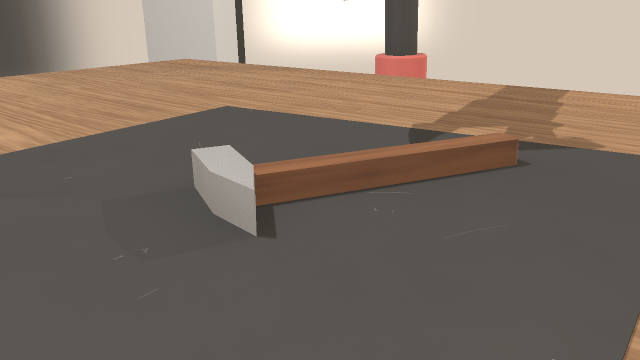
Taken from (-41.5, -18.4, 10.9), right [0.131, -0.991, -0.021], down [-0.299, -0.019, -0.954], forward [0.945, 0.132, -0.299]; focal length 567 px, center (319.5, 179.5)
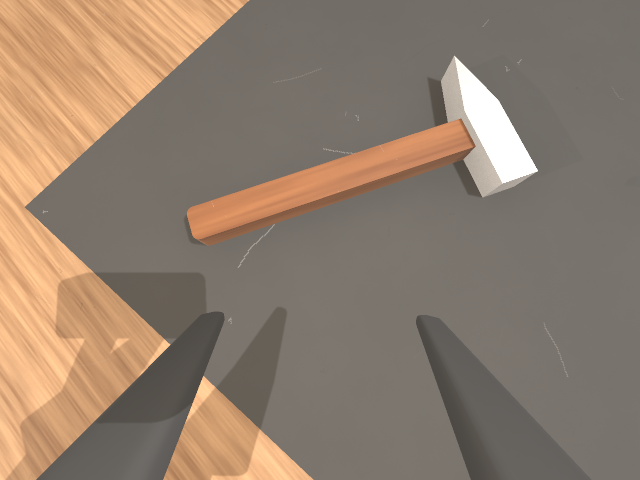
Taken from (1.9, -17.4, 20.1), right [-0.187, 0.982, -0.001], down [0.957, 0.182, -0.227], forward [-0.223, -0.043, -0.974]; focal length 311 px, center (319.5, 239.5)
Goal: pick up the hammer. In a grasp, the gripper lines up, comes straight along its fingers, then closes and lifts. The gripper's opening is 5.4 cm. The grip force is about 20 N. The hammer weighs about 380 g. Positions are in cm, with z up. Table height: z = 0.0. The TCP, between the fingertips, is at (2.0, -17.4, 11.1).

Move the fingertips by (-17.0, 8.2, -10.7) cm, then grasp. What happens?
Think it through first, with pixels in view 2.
Open fingertips: (438, 99) and (513, 100)
Their height above the table: 0.4 cm
Way in: clear.
The fingers overlap it by 2.8 cm from their tips.
Width at the pads: 2.3 cm
Once gripped, the pads press on it about 10° from head-on.
Weight: about 380 g
Center of mass: (465, 141)
The pads can hold that.
Answer: It's held firmly, and lifts cleanly.
